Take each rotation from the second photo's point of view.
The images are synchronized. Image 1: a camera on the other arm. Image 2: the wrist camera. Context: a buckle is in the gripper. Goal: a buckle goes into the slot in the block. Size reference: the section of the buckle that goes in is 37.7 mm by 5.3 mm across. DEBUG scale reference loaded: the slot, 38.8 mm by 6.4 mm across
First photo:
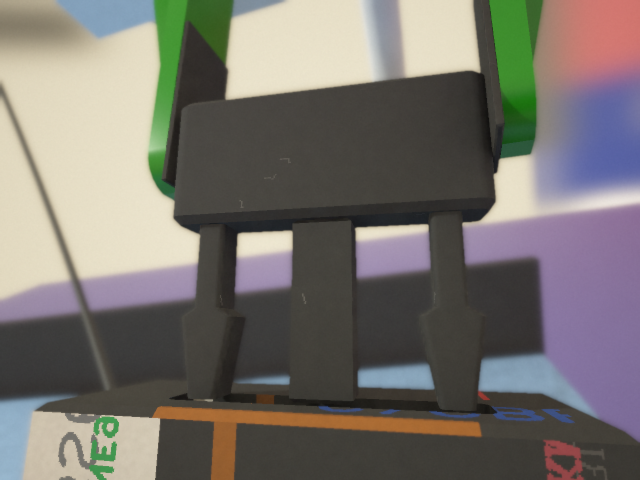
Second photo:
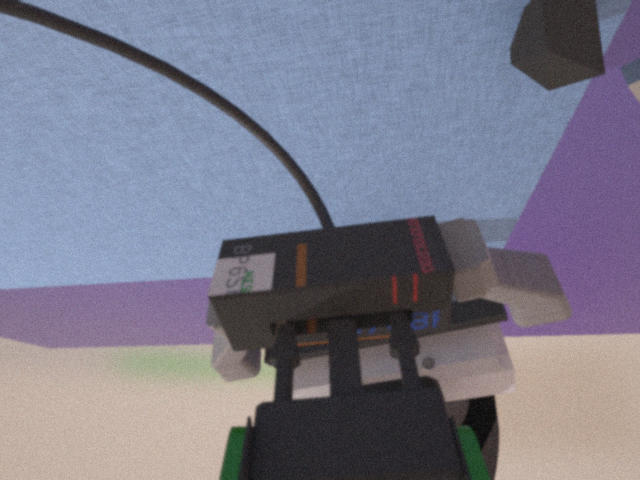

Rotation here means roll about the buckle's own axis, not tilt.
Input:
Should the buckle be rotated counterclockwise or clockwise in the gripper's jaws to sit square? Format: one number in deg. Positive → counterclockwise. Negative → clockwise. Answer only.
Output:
-8
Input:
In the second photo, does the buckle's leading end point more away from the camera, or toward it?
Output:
Away
